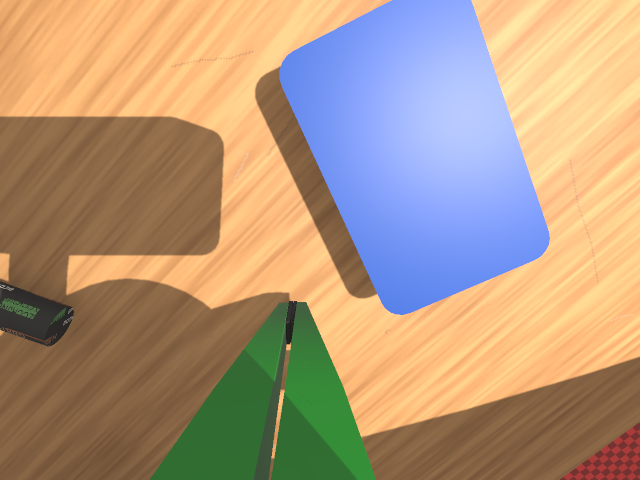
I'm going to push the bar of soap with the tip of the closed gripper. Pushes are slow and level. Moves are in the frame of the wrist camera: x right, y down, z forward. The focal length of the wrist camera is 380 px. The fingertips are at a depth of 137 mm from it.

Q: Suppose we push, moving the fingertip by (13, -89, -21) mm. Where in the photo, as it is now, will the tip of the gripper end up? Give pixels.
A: (329, 32)

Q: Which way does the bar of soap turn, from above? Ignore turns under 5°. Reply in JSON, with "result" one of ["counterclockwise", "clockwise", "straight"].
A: {"result": "clockwise"}

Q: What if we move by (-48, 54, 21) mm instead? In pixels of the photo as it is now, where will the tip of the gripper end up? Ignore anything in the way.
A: (180, 432)
